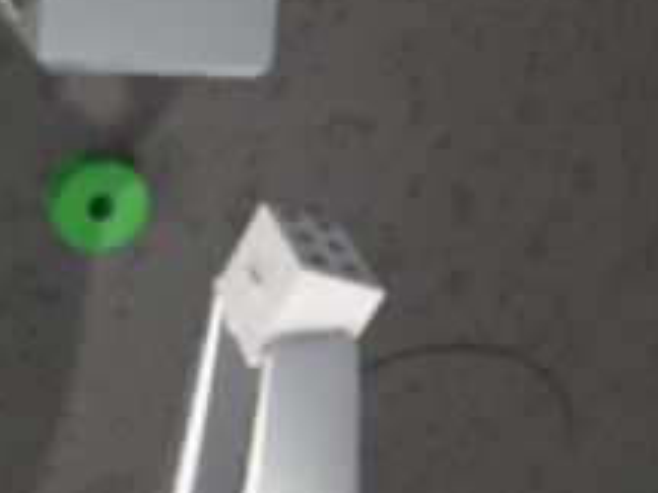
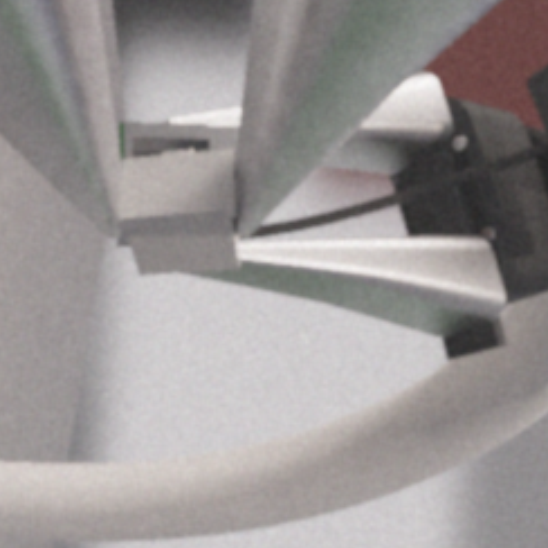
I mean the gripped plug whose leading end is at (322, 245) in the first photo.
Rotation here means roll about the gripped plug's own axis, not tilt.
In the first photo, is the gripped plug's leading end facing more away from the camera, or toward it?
Toward
